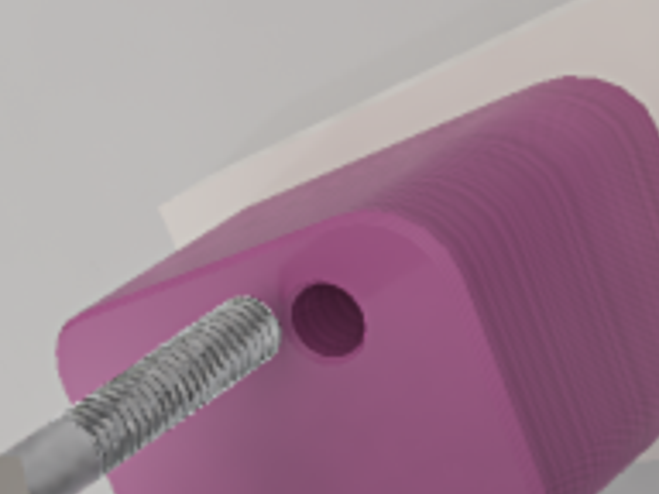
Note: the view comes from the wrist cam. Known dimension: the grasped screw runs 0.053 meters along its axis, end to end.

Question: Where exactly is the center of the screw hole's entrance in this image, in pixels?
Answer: (323, 323)
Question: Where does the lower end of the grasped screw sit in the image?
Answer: (251, 327)
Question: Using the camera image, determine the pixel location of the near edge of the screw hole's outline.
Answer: (352, 304)
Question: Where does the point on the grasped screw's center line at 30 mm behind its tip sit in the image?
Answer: (58, 461)
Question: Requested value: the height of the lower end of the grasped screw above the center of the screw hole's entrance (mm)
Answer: 4 mm
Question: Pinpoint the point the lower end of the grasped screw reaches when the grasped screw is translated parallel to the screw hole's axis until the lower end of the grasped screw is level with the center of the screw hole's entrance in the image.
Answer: (272, 313)
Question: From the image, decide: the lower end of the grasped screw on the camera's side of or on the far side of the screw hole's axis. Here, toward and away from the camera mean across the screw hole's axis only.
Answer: far side
